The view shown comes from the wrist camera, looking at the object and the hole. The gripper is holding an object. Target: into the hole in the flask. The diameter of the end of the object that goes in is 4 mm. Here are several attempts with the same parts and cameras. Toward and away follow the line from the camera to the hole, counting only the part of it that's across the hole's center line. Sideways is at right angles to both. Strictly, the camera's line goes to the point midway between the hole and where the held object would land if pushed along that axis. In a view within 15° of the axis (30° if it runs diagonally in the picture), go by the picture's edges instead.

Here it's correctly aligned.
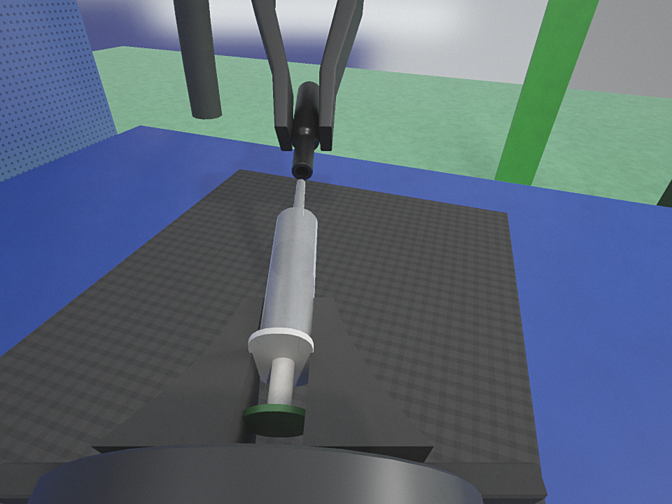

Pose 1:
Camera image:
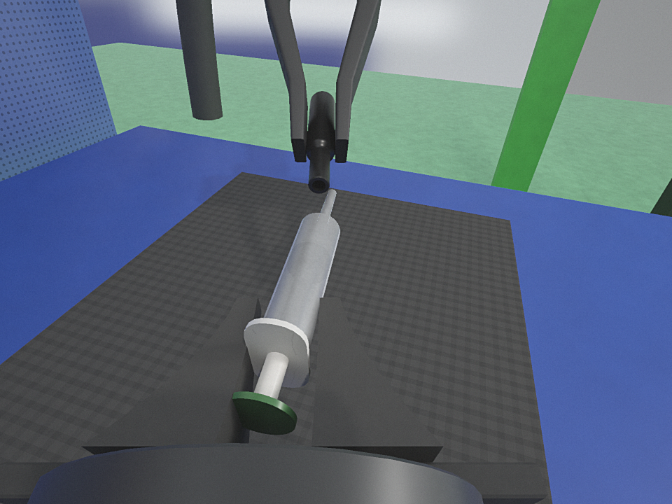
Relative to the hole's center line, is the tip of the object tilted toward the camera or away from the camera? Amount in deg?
away, 4°
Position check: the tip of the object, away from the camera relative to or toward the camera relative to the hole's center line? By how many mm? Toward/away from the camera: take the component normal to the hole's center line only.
away, 1.2 mm
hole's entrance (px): [318, 185]
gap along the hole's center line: 2.7 mm

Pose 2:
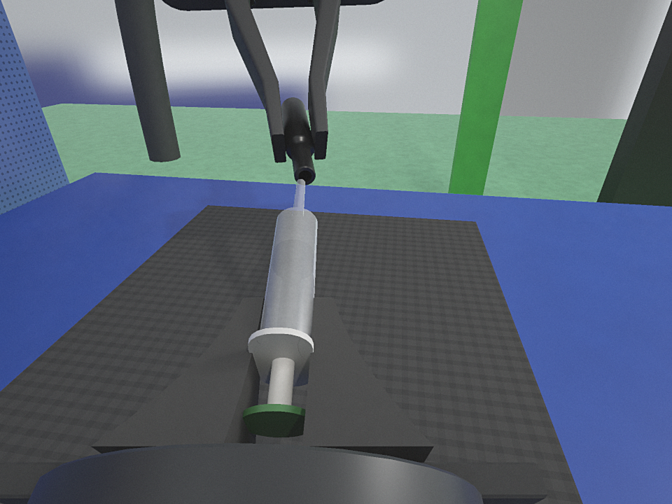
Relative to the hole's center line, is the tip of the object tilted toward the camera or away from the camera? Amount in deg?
toward, 5°
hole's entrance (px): [305, 176]
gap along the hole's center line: 4.4 mm

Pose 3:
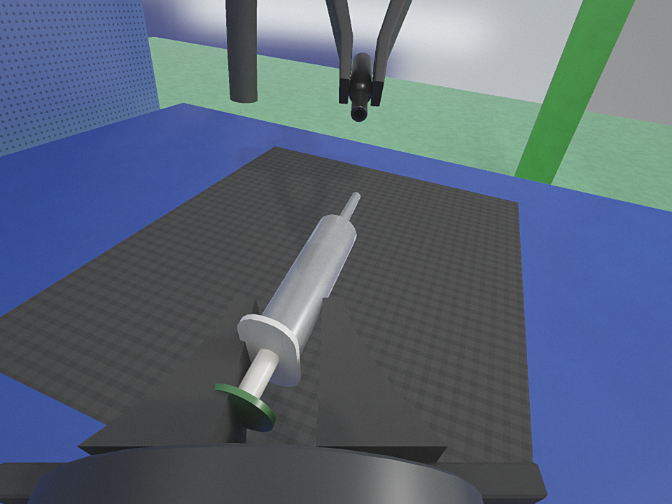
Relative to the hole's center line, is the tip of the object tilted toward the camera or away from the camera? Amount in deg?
away, 3°
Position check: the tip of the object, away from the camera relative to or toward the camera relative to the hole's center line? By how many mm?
away, 0.3 mm
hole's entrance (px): [358, 114]
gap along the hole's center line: 67.4 mm

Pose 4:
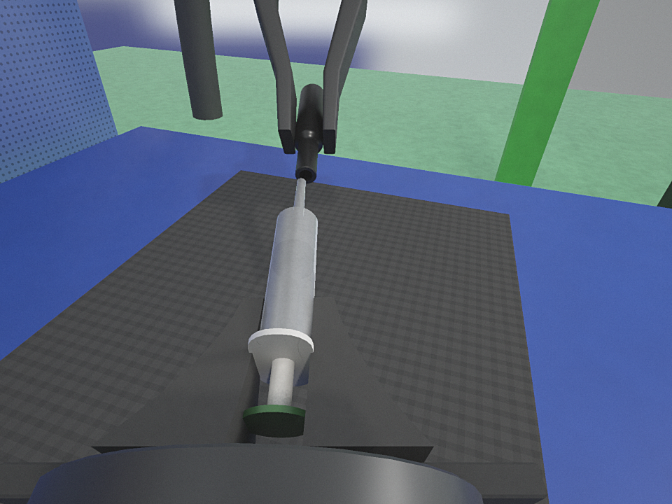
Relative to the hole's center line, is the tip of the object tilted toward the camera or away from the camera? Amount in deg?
0°
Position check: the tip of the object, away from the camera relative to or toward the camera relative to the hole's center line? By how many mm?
toward, 0.7 mm
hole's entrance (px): [305, 175]
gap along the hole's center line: 5.1 mm

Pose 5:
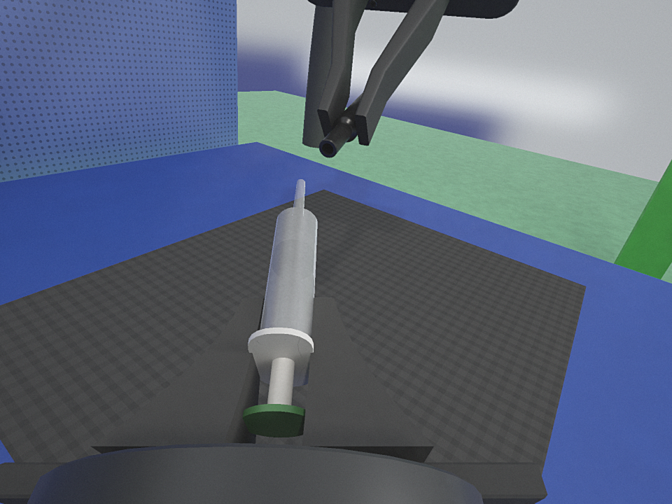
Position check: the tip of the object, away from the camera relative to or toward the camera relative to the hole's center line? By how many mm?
away, 1.8 mm
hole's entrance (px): [327, 149]
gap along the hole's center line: 28.7 mm

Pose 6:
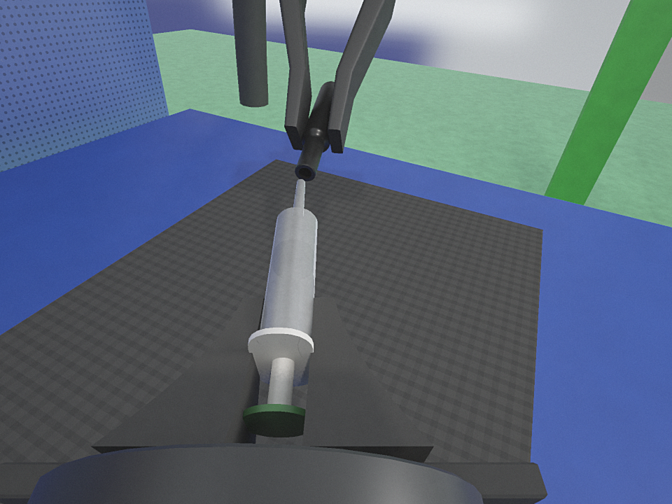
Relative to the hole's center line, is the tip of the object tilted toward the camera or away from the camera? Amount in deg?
away, 4°
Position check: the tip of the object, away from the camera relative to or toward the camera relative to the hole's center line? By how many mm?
toward, 1.1 mm
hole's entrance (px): [305, 173]
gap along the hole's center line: 7.6 mm

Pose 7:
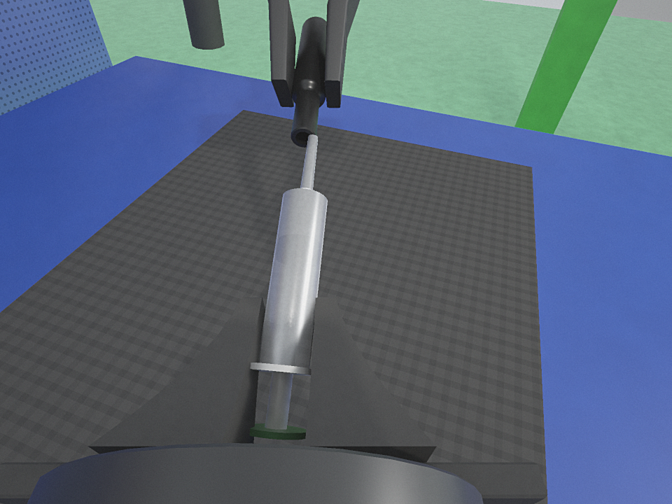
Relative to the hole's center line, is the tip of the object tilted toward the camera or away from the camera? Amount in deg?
toward, 15°
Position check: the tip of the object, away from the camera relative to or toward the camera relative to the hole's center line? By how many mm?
toward, 1.3 mm
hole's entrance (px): [303, 138]
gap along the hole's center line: 0.6 mm
